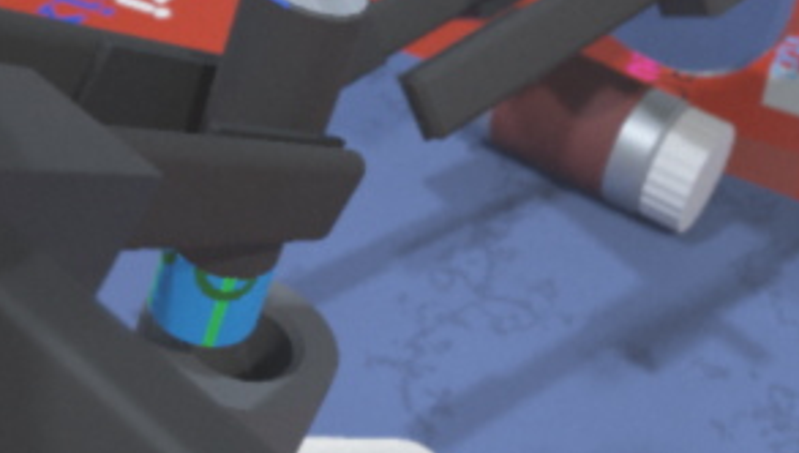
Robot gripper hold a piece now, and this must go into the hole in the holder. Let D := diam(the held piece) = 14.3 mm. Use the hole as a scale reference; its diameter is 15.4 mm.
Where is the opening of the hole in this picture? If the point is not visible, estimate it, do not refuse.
(243, 334)
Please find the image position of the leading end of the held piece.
(202, 310)
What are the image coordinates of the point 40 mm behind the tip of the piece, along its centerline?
(286, 58)
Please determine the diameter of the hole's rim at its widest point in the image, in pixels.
112 px
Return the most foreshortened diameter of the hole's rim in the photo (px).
74 px
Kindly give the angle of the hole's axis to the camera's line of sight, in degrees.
49 degrees
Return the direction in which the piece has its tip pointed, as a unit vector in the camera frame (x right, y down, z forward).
[-0.38, 0.77, 0.51]
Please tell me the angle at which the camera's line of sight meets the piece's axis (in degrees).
50 degrees
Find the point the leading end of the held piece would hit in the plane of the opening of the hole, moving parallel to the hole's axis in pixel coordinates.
(191, 338)
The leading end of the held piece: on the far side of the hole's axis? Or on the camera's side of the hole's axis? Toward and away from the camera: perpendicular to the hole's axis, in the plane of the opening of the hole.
camera's side
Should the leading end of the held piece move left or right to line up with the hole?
right
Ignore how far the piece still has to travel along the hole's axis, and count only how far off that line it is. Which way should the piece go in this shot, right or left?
It should go right.
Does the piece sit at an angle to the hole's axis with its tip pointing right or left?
right
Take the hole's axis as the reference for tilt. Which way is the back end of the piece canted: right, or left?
It's canted left.
